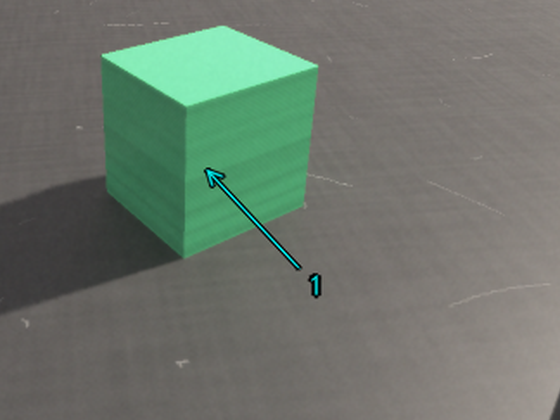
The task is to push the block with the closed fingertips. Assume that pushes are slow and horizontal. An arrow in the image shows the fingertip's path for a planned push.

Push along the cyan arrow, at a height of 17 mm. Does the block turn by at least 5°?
Yes
